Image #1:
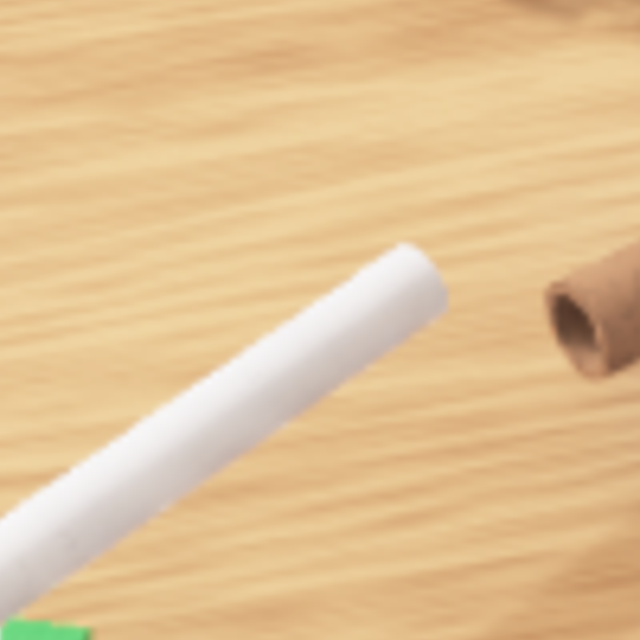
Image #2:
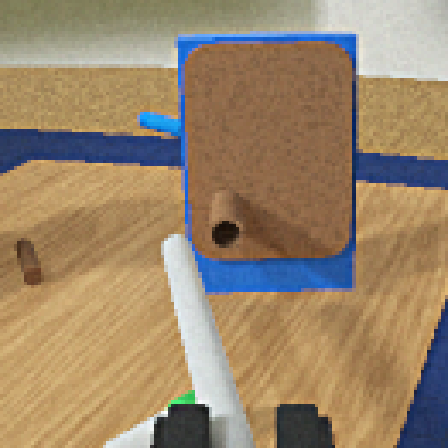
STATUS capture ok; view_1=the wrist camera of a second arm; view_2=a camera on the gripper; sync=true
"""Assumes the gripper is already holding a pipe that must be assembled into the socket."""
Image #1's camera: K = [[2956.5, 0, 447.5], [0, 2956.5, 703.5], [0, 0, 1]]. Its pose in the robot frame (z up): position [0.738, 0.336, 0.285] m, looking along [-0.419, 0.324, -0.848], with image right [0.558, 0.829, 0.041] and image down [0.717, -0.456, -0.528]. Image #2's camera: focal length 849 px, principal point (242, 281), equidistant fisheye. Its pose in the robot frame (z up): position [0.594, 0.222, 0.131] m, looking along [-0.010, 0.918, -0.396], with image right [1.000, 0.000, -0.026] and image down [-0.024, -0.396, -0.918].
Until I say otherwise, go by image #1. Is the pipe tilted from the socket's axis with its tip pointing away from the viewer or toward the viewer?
away

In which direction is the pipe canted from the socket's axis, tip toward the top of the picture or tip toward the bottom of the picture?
up

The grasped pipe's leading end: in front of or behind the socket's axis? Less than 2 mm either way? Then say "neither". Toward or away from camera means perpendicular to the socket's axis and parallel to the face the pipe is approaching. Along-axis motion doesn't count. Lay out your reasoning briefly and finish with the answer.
Image #1: tip at (421, 280), socket at (576, 331)
Image #2: tip at (176, 248), socket at (226, 234)
Let g be the gap along the axis, d the offset away from image #1's camera, and s the offset downward in image #1
s ≈ -12.1 mm
In image #1 it looks 12.3 mm out along the axis: 0.91 g + 0.41 d + 0.01 s = 12.3
In image #2 it looks 4.8 mm out along the axis: 0.34 g + 0.83 d + 0.45 s = 4.8
Solving: g = 9.9 mm, d = 8.3 mm
Answer: behind
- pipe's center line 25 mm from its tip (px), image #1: (244, 403)
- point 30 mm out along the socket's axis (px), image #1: (337, 453)
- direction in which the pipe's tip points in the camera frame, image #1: [0.73, -0.56, 0.40]
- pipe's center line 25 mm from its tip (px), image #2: (184, 279)
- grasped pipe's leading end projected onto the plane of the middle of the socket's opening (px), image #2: (178, 236)
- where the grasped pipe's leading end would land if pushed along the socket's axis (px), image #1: (497, 243)
